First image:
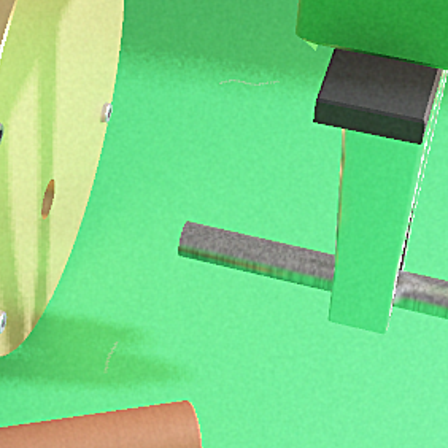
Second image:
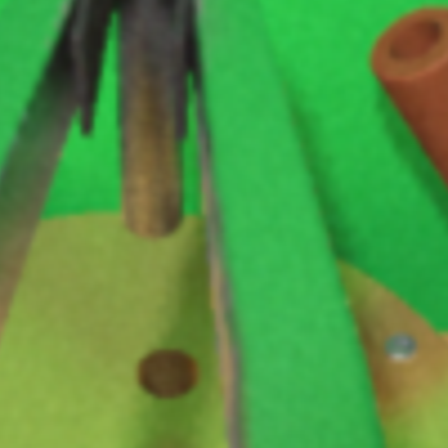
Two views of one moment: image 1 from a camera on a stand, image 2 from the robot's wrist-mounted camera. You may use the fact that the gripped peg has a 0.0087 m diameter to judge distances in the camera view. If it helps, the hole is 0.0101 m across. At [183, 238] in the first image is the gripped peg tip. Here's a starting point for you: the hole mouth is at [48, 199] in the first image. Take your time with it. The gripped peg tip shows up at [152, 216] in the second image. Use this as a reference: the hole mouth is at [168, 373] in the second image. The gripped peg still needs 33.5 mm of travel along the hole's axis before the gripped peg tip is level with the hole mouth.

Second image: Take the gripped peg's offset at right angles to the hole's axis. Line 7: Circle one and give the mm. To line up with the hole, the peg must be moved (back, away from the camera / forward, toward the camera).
Forward, toward the camera, 4.2 mm

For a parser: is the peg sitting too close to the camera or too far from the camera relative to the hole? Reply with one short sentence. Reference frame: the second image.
It is too far from the camera.

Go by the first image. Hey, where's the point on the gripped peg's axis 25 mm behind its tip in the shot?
[285, 262]

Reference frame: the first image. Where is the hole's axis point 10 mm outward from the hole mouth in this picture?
[87, 208]

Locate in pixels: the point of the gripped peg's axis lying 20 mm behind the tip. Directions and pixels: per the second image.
[150, 114]

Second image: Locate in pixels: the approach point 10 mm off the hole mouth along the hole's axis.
[165, 337]

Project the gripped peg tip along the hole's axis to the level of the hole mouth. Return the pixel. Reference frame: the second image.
[161, 352]

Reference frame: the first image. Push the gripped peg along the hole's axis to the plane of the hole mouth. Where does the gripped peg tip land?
[50, 207]
